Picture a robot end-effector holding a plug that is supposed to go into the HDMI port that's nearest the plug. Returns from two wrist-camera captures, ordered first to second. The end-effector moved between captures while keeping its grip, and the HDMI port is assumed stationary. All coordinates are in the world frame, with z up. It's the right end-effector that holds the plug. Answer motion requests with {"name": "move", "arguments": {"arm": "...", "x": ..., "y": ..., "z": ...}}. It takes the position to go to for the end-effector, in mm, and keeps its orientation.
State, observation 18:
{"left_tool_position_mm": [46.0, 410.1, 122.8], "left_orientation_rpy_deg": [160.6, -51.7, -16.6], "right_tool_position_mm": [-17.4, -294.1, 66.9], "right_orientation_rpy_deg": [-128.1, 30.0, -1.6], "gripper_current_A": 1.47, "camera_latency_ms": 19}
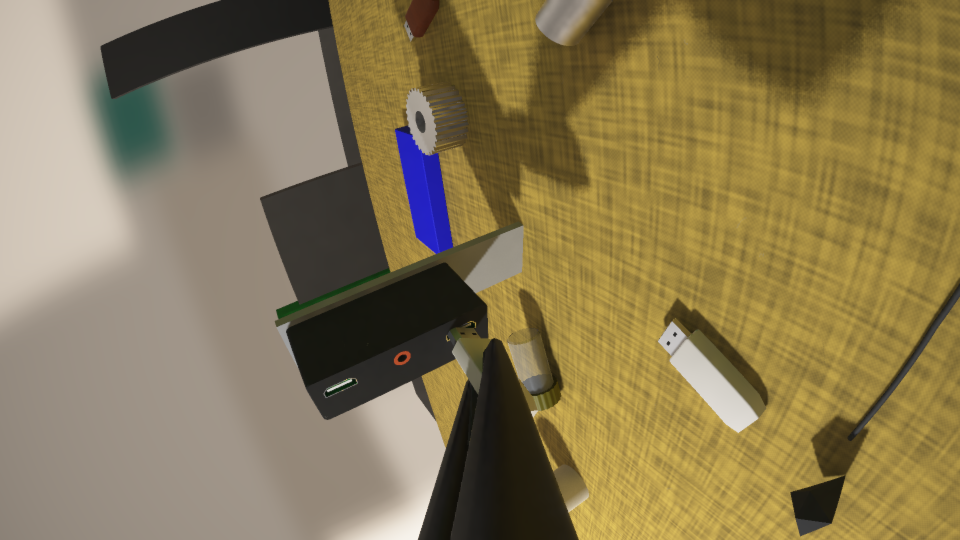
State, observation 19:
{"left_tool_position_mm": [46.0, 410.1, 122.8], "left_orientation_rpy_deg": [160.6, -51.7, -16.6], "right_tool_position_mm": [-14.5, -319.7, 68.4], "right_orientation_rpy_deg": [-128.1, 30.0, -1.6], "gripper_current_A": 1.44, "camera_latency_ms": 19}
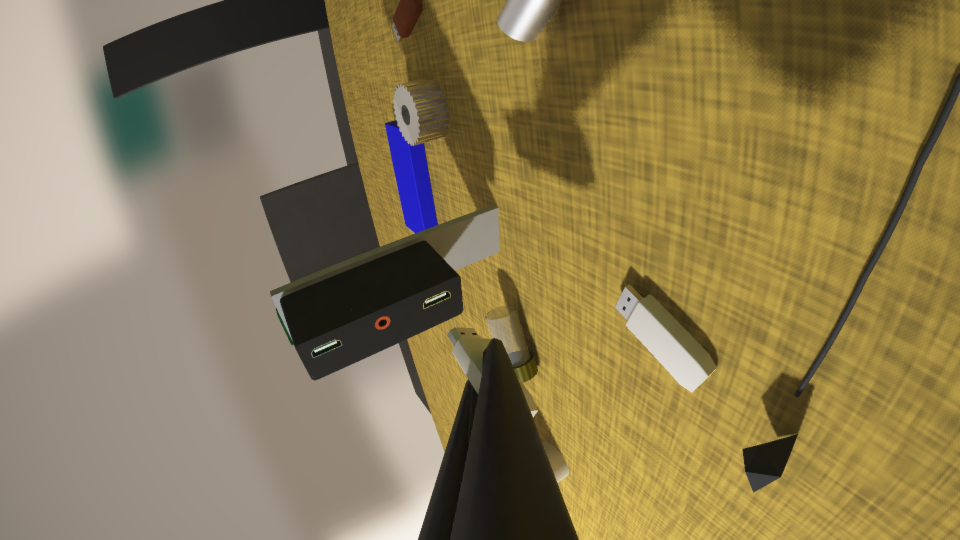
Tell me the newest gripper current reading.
1.44 A
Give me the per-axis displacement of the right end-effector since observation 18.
[2.9, -25.6, 1.5]
